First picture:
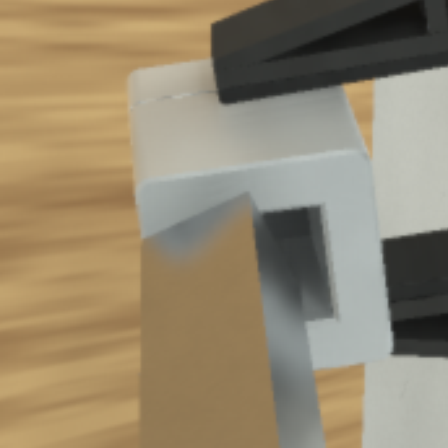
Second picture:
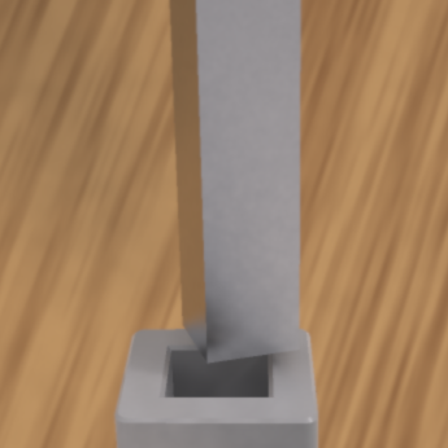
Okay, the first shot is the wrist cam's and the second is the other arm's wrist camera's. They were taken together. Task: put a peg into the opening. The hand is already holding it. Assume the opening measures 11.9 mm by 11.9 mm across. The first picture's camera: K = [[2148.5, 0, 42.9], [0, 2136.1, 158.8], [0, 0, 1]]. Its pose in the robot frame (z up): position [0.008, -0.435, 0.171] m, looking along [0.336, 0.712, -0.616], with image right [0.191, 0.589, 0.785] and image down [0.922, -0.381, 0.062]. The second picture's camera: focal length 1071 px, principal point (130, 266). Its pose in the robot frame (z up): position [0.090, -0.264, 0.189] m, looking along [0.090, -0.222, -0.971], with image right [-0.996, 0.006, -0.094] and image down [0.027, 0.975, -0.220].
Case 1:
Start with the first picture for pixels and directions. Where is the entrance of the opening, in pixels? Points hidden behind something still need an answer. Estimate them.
(265, 272)

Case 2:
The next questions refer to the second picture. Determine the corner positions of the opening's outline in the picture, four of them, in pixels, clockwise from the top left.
(171, 346), (267, 346), (269, 395), (163, 395)

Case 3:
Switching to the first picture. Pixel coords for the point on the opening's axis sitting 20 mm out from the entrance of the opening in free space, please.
(285, 363)

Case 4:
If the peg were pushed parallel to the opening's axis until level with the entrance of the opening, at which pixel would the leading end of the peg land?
(219, 255)

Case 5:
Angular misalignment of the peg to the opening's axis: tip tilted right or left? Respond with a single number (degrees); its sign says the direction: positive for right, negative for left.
2

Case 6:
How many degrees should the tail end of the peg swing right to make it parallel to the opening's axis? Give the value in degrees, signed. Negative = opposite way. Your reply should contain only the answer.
2

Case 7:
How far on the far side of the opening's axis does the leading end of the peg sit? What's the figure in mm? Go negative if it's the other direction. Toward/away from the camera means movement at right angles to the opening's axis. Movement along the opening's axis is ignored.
-2.7

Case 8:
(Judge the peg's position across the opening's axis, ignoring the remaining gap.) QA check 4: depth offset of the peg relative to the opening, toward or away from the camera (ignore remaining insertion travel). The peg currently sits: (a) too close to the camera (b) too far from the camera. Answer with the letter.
a

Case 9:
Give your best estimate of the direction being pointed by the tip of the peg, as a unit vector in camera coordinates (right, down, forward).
[0.05, -0.35, 0.94]

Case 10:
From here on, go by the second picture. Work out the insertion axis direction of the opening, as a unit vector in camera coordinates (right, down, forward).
[0.06, 0.92, 0.39]

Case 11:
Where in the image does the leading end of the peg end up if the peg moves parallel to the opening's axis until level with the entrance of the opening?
(239, 353)

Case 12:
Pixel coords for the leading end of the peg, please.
(239, 336)

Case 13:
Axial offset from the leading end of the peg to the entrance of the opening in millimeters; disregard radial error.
2.3 mm

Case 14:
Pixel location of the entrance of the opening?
(217, 370)

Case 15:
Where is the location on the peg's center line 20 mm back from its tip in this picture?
(236, 178)

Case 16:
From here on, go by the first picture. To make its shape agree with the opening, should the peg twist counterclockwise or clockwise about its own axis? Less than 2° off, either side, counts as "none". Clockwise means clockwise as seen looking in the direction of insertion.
Clockwise

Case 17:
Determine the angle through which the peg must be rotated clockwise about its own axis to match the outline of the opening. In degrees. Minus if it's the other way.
18

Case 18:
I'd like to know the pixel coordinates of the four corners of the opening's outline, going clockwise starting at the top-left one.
(195, 224), (320, 206), (334, 319), (212, 337)

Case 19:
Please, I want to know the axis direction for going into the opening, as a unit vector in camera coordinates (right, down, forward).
[0.01, -0.34, 0.94]

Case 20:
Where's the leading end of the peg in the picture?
(220, 264)
